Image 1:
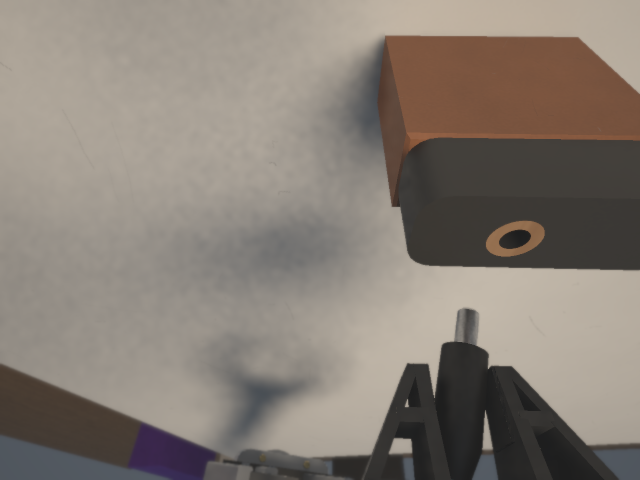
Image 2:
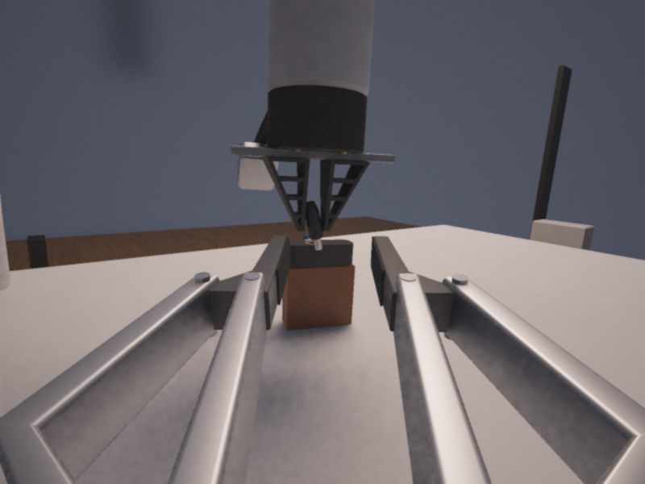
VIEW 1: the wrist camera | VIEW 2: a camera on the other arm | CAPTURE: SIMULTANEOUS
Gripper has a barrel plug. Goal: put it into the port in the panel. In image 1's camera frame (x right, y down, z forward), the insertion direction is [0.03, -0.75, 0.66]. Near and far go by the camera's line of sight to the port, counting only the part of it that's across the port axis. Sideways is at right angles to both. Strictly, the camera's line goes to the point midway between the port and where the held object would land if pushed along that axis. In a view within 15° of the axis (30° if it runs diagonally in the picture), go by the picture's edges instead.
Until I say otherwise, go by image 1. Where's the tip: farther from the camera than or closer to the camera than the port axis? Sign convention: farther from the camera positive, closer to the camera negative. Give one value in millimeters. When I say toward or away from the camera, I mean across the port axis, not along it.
24.0
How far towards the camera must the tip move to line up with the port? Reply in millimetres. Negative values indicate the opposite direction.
24.0
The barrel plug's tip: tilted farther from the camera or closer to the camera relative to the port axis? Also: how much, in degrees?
closer, 1°
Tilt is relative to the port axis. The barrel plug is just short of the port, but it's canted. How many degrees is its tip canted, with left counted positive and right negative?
-18°
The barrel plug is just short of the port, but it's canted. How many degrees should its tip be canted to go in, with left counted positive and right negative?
+18°
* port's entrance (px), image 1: [514, 239]
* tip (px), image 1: [468, 310]
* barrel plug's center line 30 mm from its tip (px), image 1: [456, 432]
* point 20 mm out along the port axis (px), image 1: [550, 326]
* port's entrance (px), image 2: [311, 242]
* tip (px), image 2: [319, 249]
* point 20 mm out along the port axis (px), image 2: [312, 219]
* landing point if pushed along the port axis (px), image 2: [319, 250]
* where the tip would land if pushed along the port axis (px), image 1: [468, 308]
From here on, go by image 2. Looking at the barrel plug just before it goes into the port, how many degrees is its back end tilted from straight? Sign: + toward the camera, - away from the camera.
+13°
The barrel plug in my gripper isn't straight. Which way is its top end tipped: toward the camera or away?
Toward the camera.
